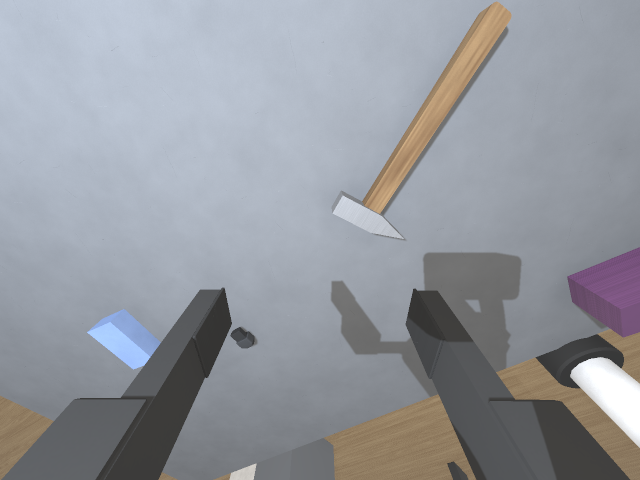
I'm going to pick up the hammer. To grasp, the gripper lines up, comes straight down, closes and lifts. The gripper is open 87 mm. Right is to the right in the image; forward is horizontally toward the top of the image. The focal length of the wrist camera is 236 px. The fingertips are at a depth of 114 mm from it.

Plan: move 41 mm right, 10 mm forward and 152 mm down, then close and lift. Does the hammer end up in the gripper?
Yes.
